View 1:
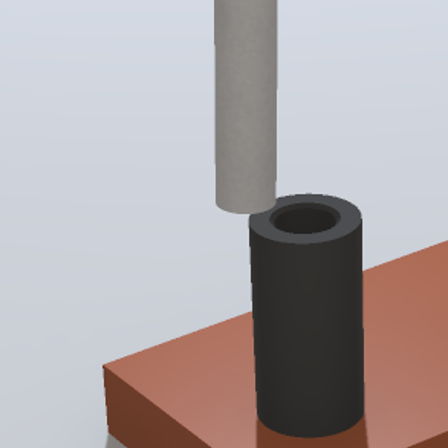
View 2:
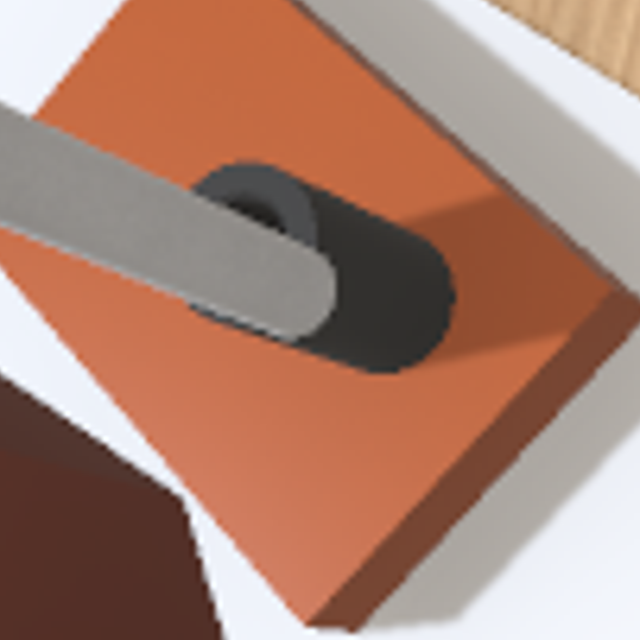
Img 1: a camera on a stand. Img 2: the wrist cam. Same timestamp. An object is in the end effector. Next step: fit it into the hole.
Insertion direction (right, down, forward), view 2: [0.62, 0.25, 0.75]
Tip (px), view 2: [293, 292]
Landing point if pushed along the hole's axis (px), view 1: [247, 245]

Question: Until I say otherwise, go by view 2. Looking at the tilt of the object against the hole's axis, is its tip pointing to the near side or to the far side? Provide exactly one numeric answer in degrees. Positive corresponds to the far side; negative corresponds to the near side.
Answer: -2

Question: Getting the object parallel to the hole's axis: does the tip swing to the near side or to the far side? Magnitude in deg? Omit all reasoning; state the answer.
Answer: 2° to the far side
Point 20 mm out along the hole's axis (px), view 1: [301, 74]

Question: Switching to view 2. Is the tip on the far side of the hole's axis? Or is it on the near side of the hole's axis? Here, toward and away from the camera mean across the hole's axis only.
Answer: Near side

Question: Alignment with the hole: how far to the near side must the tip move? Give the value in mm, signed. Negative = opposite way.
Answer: -10.0
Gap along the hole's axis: 6.1 mm
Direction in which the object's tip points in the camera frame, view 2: [0.63, 0.29, 0.72]
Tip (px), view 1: [245, 201]
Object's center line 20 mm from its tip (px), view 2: [163, 235]
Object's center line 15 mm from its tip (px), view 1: [245, 89]
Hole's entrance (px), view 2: [240, 242]

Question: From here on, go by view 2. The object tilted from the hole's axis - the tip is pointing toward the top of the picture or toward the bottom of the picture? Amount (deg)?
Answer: 1° down
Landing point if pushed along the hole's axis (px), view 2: [327, 304]
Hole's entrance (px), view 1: [305, 218]
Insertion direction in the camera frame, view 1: [0.07, 0.87, 0.49]
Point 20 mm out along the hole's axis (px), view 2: [118, 194]
